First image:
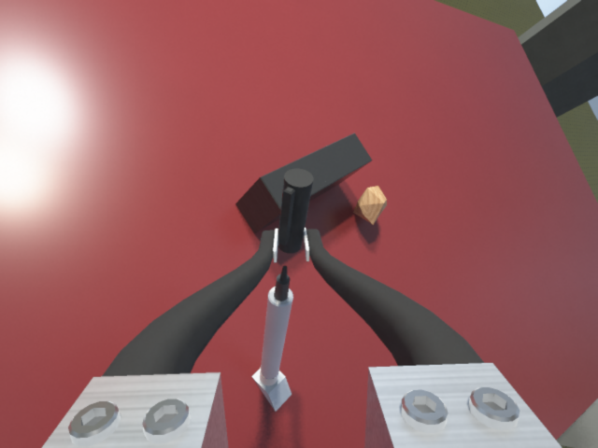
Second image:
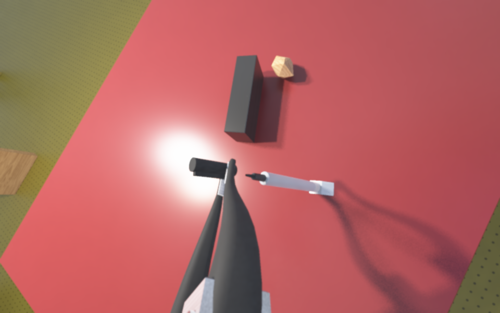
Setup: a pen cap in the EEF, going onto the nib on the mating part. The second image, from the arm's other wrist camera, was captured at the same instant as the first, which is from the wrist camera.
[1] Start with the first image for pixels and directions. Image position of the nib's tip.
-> (285, 267)
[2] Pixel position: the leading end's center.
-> (289, 244)
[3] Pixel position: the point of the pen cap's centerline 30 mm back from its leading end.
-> (298, 182)
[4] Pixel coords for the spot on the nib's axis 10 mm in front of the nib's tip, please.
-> (287, 250)
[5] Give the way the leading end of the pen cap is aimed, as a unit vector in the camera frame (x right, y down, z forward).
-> [-0.10, 0.69, 0.71]
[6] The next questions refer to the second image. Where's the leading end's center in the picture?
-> (233, 170)
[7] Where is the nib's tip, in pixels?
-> (245, 175)
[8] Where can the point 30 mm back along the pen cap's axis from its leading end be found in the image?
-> (195, 164)
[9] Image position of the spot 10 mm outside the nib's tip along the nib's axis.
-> (235, 173)
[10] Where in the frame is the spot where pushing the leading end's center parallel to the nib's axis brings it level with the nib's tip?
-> (245, 172)
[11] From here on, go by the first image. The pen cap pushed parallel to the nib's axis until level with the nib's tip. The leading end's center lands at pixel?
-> (286, 263)
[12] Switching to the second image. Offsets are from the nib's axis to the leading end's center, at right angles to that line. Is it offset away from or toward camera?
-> Away
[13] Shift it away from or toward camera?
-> Toward
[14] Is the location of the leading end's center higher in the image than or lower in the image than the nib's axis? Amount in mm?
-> higher, 1.5 mm
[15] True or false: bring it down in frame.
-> True
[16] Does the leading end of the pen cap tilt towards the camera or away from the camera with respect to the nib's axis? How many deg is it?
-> away, 0.7°
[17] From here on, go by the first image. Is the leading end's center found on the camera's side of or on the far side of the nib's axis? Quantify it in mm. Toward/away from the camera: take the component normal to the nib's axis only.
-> far side, 1.7 mm
